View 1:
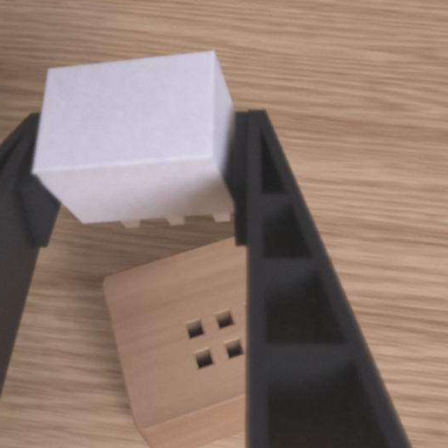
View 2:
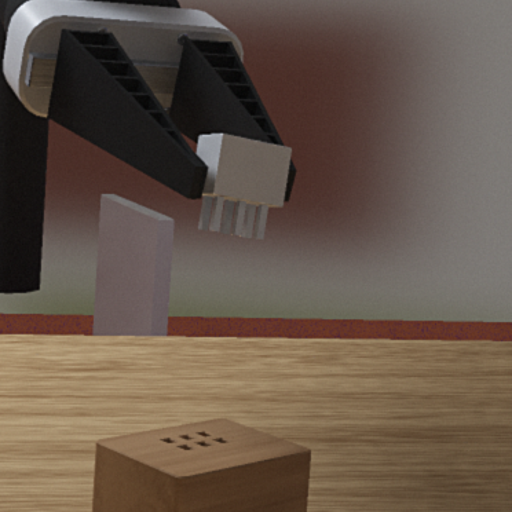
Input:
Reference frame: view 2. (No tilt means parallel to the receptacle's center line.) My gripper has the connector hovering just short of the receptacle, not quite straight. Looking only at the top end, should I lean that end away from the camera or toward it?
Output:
Toward the camera.
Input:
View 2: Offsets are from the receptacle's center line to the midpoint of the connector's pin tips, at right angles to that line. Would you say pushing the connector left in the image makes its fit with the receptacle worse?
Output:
No
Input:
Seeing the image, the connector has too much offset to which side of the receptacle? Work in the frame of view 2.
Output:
The right
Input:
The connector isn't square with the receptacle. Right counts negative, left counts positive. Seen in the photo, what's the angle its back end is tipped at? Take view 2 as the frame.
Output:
-5°
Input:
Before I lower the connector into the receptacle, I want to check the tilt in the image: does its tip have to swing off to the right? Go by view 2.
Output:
Yes
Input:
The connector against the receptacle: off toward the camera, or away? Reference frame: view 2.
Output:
away
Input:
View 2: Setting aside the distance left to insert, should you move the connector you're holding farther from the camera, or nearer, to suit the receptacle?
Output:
Nearer
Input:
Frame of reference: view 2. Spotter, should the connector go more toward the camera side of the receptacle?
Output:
Yes
